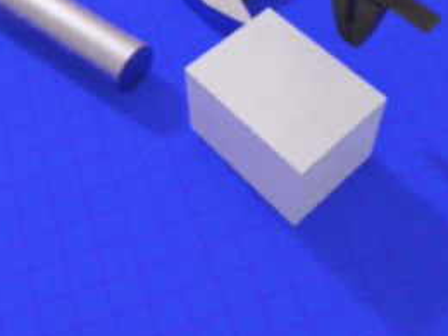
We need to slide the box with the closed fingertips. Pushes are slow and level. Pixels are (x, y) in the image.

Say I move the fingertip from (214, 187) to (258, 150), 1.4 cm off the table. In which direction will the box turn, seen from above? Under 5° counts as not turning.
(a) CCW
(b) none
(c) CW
b
